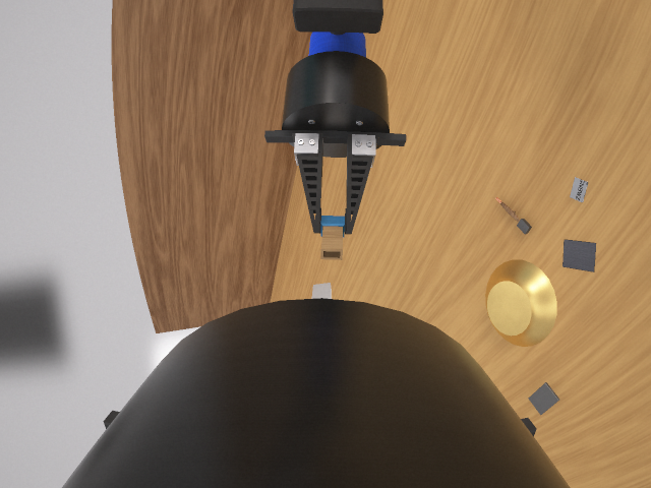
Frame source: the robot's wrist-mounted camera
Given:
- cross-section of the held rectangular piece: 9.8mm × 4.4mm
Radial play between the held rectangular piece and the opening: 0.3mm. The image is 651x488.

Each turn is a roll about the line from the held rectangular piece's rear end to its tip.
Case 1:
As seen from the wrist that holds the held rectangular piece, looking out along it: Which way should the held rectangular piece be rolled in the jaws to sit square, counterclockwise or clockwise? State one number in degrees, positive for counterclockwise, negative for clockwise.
-9
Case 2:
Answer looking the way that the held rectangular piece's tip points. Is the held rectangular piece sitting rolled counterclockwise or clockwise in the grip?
counterclockwise
